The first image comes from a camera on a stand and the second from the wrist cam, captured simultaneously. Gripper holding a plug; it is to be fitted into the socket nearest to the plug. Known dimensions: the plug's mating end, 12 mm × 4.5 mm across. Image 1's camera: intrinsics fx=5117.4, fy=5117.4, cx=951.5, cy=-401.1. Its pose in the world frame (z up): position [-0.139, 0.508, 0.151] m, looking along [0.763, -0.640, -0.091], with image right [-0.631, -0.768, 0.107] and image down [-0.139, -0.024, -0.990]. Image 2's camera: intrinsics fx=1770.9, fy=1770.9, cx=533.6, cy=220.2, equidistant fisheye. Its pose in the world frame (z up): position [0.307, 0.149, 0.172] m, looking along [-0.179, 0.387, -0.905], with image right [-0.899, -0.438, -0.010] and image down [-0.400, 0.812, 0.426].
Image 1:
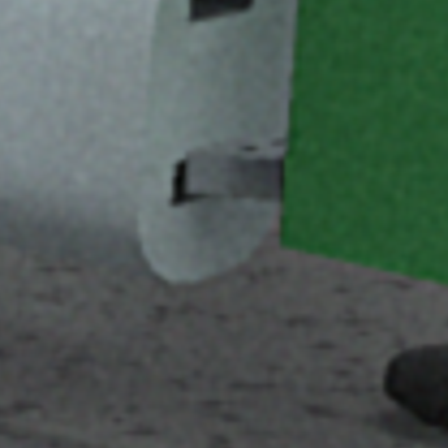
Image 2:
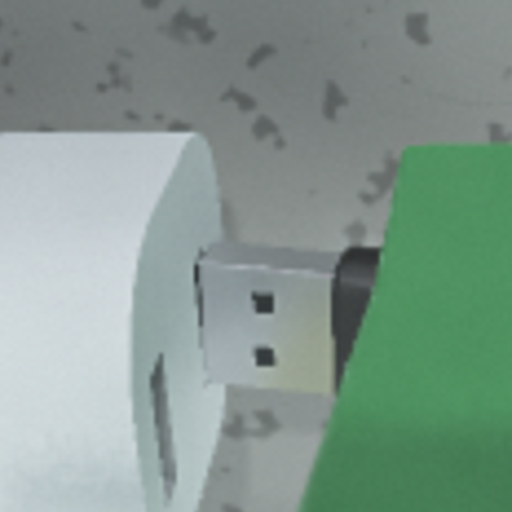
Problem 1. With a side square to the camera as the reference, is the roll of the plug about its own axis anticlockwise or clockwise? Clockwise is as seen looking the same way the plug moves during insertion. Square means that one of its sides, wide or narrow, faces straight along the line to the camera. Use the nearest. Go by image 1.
anticlockwise
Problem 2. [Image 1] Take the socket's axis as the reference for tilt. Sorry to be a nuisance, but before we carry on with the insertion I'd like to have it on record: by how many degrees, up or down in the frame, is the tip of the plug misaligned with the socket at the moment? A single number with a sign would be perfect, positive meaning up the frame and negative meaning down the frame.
-6°
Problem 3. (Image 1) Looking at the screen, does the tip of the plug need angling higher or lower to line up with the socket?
Higher
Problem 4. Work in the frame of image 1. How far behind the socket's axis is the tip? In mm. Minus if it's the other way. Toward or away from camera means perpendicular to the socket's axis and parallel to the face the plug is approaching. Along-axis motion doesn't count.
1.0
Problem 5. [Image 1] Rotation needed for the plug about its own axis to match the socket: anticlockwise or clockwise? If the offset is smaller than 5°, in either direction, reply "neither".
neither
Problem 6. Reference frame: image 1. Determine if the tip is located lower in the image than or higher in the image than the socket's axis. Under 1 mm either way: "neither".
higher
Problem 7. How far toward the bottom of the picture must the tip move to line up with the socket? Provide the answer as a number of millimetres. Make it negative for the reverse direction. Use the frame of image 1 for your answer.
1.6
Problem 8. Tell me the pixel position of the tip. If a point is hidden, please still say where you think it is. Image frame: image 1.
(218, 163)
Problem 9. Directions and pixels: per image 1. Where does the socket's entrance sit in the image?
(205, 176)
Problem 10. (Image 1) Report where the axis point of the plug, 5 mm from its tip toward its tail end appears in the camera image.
(259, 166)
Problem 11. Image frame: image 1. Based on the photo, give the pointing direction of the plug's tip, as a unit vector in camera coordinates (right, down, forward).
[-0.89, -0.03, 0.45]
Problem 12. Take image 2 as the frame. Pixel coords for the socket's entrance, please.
(204, 317)
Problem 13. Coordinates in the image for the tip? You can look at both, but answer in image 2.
(207, 311)
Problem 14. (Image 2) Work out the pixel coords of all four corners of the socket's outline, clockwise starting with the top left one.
(203, 243), (215, 364), (206, 390), (193, 268)
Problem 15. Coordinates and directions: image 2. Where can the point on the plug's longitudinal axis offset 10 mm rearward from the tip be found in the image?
(318, 322)
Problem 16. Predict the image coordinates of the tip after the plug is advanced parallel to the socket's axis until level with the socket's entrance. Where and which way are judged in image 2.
(200, 311)
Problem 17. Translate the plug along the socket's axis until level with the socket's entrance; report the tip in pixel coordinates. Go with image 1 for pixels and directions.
(213, 162)
